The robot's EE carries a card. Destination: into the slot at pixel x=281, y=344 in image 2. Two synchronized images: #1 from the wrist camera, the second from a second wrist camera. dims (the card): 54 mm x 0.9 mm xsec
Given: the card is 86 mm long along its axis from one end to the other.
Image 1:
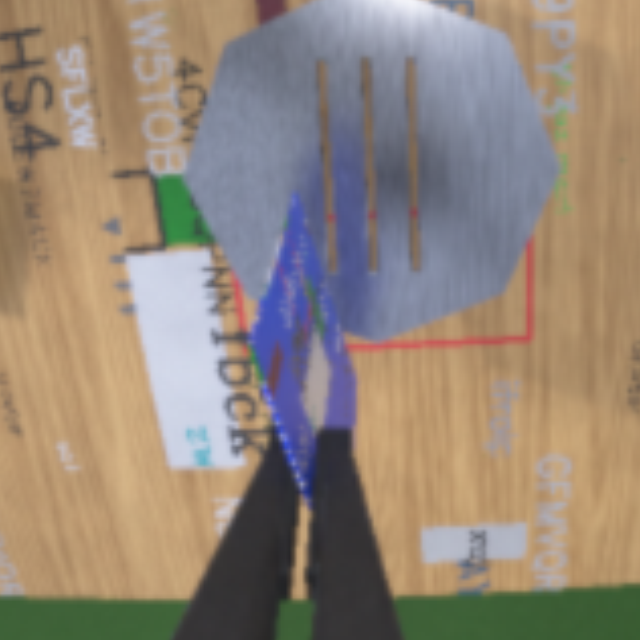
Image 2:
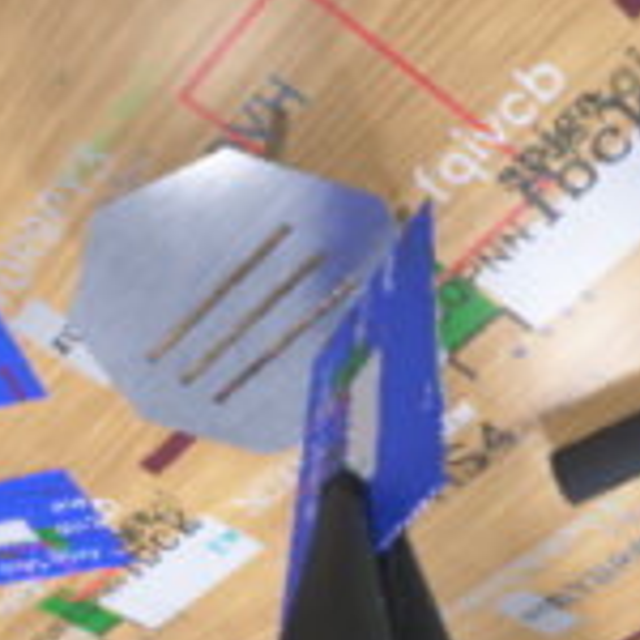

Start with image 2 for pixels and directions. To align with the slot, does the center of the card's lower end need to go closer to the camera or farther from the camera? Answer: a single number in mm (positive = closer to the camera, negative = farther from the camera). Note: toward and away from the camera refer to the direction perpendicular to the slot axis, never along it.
-23.0
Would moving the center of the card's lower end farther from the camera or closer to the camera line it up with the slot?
farther
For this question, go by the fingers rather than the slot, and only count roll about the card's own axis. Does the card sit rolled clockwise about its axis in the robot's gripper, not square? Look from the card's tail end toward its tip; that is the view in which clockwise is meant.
no
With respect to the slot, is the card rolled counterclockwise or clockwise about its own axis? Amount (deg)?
counterclockwise, 13 degrees
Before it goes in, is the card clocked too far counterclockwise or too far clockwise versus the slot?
counterclockwise
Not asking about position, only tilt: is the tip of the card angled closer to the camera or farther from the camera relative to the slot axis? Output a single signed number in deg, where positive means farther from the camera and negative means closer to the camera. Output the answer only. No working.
1
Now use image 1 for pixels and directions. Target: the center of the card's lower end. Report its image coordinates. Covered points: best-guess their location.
(326, 290)
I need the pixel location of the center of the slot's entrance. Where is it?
(327, 170)
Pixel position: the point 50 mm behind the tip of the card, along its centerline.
(313, 383)
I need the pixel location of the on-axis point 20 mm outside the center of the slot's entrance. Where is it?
(319, 193)
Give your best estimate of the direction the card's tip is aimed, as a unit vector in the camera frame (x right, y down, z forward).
[0.00, -0.46, 0.89]
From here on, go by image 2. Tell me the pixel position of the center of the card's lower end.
(369, 284)
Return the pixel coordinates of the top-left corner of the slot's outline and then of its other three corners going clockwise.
(214, 399), (351, 278), (356, 282), (219, 402)
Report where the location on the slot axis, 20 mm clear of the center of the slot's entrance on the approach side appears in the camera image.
(275, 398)
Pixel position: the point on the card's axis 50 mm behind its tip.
(361, 430)
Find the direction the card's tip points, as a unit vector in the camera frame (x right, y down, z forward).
[0.09, -0.53, 0.84]
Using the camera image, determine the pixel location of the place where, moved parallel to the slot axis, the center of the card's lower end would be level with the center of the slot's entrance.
(369, 274)
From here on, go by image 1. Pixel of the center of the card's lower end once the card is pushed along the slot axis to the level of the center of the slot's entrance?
(328, 284)
